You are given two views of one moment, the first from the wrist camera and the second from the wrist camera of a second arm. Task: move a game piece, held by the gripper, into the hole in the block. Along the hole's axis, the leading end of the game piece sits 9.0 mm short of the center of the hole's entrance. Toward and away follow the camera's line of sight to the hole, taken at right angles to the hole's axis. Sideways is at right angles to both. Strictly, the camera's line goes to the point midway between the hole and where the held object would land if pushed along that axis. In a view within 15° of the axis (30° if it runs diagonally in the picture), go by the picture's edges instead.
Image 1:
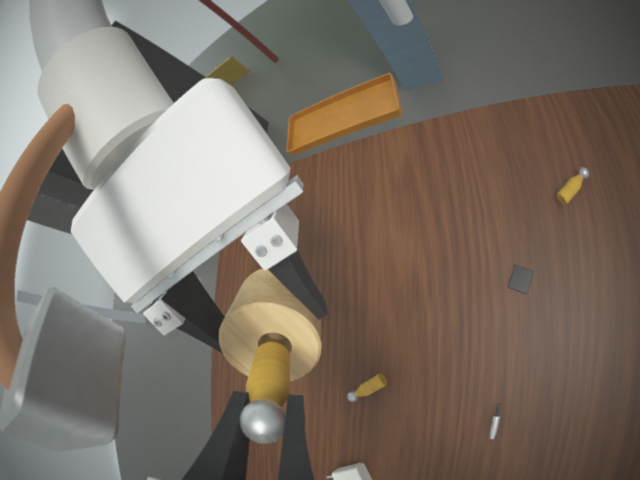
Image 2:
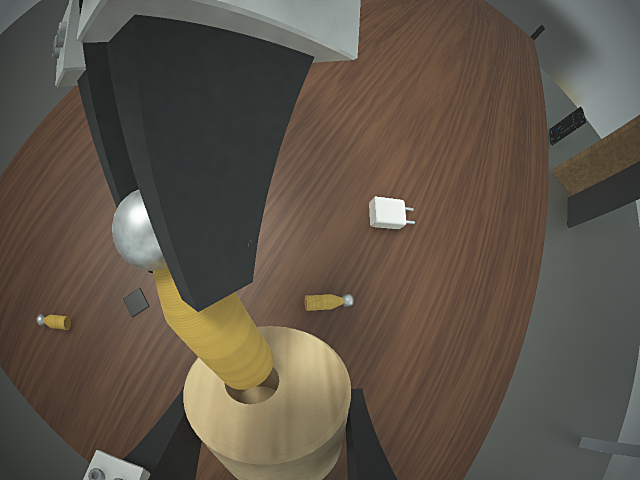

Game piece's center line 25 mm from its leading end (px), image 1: (268, 384)
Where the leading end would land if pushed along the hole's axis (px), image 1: (274, 346)
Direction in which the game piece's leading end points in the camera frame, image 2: [0.20, 0.78, 0.59]
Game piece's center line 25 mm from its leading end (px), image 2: (205, 312)

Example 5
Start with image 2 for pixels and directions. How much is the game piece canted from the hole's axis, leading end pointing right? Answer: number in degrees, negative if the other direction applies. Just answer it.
15

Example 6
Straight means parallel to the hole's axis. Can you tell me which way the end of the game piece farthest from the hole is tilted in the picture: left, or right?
Left
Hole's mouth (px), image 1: (274, 346)
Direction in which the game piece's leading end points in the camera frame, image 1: [-0.09, -0.05, 0.99]
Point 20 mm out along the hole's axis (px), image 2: (239, 339)
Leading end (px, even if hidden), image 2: (246, 364)
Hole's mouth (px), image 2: (251, 380)
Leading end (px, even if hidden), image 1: (272, 357)
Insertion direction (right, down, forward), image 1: [-0.01, -0.30, 0.95]
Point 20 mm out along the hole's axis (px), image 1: (269, 373)
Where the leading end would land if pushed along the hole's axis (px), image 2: (251, 380)

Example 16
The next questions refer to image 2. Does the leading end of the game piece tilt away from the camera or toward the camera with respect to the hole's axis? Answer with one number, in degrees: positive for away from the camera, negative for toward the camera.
4

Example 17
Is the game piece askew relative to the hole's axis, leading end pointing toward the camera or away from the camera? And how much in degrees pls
4° away

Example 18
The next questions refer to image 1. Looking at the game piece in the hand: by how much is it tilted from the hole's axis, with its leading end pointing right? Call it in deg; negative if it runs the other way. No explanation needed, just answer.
-1

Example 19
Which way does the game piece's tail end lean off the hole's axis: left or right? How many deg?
1° right
